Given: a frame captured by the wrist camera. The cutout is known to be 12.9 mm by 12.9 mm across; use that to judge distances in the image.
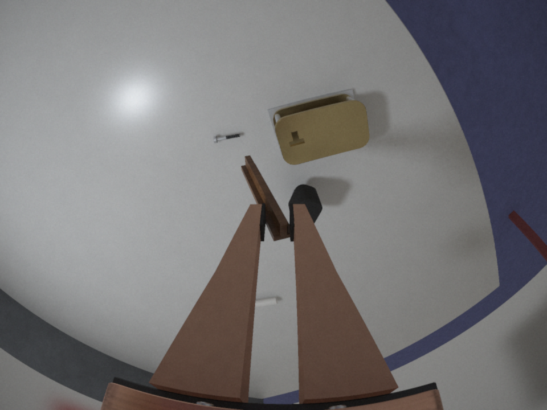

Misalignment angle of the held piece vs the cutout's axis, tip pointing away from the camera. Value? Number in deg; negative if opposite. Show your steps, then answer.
Tip at (247, 161)
50 mm back along its center line: (264, 194)
If it were straight, that would be at (245, 193)
The difference has a component of 5.2 px away from the camera
At about 1.27 px/mm, that's 5.2 / 1.27 = 4.1 mm
Its rear end leans asin(4.1 / 50) = 5° that way, so its tip points toward the camera
So: -5

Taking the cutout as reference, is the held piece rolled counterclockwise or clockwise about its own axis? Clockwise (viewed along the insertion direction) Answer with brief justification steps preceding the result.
Across its tip, its midline runs from (241, 162) to (254, 160)
Matched to the cutout, that would run from (241, 164) to (253, 159)
So it's rolled about 15° clockwise
So: Clockwise

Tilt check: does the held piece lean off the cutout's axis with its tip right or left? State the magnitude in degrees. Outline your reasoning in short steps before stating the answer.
Tip at (247, 161)
50 mm back along its center line: (264, 194)
If it were straight, that would be at (245, 193)
The difference has a component of 18.9 px right
At about 1.49 px/mm, that's 18.9 / 1.49 = 12.7 mm
Its rear end leans asin(12.7 / 50) = 15° that way, so its tip points left
So: Left, 15 deg

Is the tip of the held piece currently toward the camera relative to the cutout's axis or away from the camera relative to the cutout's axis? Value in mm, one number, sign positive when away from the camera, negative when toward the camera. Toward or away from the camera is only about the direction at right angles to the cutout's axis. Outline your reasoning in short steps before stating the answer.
Tip at (247, 161), cutout at (295, 138)
Gap along the axis ≈ 17.1 mm
Pushed straight in, it lands at (248, 153)
Its miss has a component of 8.8 px away from the camera
Scale that way ≈ 1.04 px/mm
Offset = 8.8 / 1.04 = 8.5 mm
So: +8.5

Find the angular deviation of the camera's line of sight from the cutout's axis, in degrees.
21 deg

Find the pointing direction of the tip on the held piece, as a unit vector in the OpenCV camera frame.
[-0.31, -0.58, 0.75]

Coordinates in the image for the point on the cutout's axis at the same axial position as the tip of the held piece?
(298, 145)
